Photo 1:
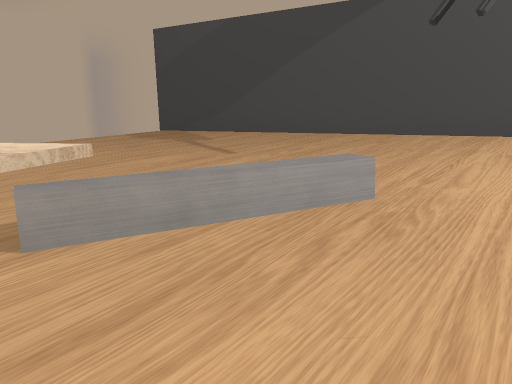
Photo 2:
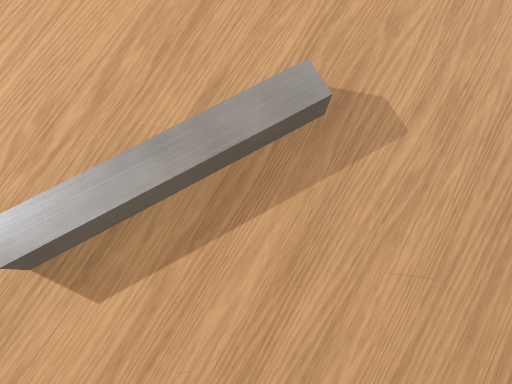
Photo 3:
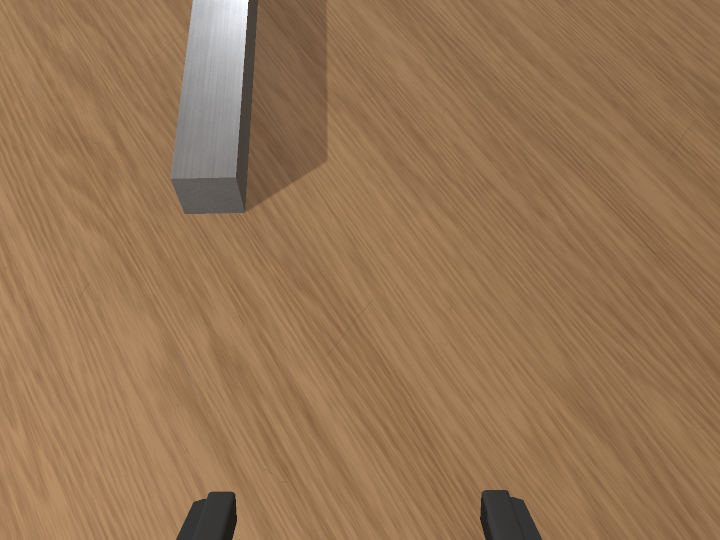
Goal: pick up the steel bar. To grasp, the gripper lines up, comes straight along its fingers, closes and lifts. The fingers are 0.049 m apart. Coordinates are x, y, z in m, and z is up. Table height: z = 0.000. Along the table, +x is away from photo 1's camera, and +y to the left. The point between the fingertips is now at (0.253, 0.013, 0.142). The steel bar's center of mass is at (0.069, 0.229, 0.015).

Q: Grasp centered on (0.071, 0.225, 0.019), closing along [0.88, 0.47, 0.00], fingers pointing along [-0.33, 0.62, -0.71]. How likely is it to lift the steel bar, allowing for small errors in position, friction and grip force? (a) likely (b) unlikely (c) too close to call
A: c
